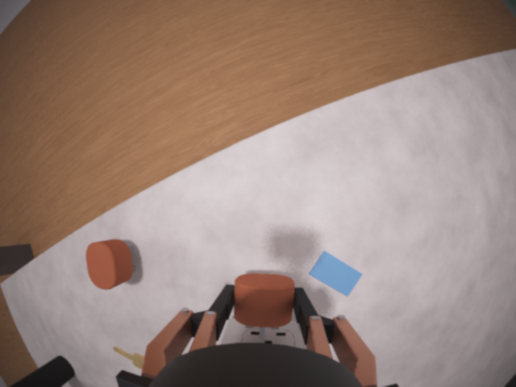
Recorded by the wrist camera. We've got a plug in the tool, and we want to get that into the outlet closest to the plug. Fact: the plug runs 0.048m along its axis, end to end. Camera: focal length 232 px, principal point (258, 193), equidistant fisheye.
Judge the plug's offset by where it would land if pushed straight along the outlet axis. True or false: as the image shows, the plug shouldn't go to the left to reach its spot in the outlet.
True
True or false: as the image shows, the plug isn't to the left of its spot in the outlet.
False
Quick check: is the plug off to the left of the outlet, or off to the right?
It's off to the left.
